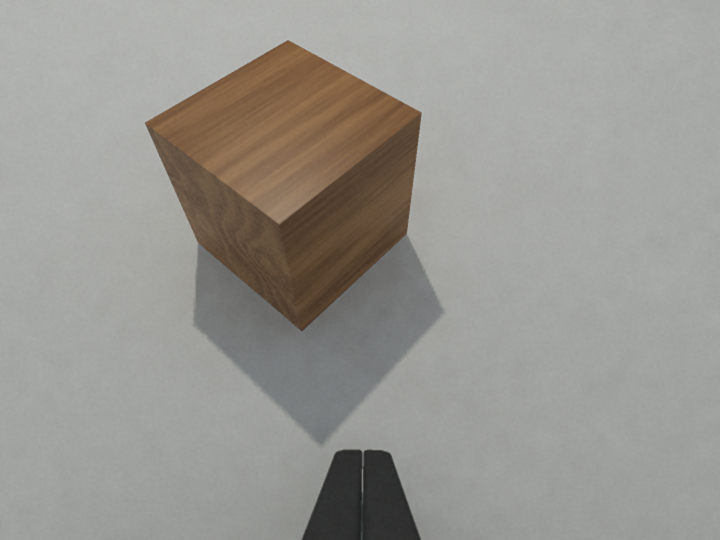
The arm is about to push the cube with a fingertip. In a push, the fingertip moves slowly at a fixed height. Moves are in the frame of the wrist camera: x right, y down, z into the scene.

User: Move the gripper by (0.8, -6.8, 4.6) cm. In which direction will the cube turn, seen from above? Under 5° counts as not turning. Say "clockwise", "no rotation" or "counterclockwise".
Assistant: counterclockwise

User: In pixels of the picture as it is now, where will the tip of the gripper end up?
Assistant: (387, 174)

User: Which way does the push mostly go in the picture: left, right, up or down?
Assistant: up

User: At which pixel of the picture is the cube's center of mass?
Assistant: (295, 186)
